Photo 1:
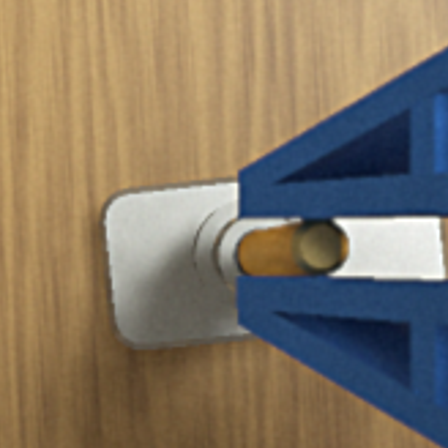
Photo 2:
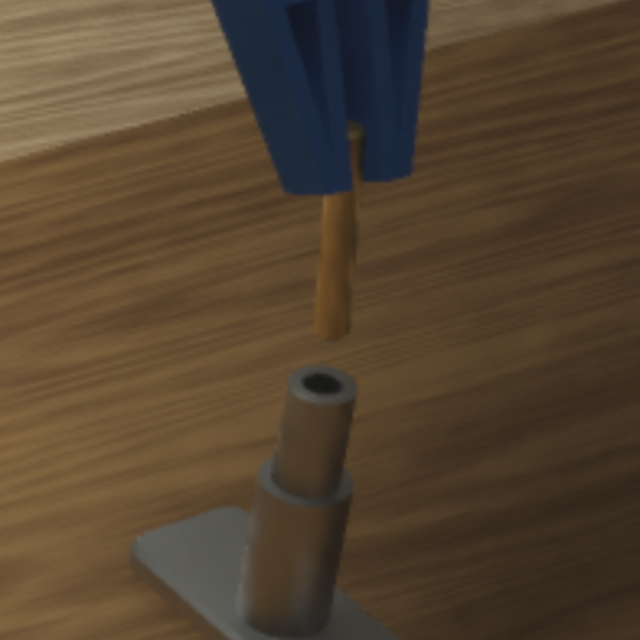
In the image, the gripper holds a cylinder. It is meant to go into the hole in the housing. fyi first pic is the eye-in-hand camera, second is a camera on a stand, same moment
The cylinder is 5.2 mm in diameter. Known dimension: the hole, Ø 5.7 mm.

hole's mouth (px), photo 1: (261, 256)
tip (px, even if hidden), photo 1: (261, 253)
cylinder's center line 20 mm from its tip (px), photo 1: (294, 249)
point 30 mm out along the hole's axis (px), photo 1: (279, 259)
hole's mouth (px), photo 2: (322, 382)
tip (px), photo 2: (331, 333)
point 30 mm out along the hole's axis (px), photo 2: (353, 207)
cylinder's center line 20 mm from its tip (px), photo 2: (341, 210)
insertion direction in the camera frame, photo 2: [-0.01, 0.77, 0.63]
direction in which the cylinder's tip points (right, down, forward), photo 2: [0.06, 0.82, 0.57]
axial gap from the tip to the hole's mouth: 9.0 mm
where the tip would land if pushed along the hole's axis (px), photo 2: (322, 385)
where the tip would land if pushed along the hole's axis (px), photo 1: (257, 252)

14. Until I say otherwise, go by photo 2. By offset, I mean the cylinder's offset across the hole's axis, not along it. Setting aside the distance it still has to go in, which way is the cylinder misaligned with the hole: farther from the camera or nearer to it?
Nearer

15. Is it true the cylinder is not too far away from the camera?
Yes

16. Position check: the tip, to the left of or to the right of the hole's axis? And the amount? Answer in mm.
0.0 mm

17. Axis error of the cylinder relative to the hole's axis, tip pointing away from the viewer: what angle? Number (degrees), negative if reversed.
-4

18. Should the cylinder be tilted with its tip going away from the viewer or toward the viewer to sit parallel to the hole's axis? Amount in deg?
4° away

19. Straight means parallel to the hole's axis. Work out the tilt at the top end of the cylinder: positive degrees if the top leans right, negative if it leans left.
-5°

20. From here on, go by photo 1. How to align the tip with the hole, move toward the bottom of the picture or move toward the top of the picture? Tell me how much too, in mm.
0.4 mm down

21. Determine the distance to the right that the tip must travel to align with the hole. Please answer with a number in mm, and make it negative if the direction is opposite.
+0.5
